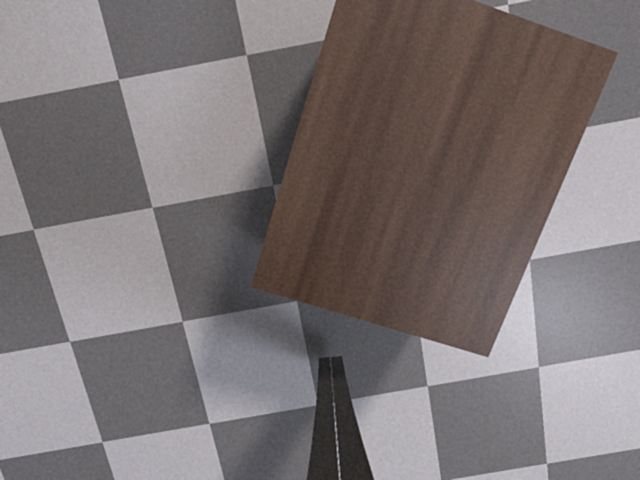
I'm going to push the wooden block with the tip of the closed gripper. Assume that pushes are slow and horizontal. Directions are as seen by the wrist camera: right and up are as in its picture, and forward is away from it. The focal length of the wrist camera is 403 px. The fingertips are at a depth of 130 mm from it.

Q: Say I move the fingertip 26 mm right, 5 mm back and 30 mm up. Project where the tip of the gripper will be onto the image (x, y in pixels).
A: (415, 274)

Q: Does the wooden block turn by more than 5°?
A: Yes.

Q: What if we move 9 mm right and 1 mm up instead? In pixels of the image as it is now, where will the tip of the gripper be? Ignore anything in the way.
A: (358, 361)
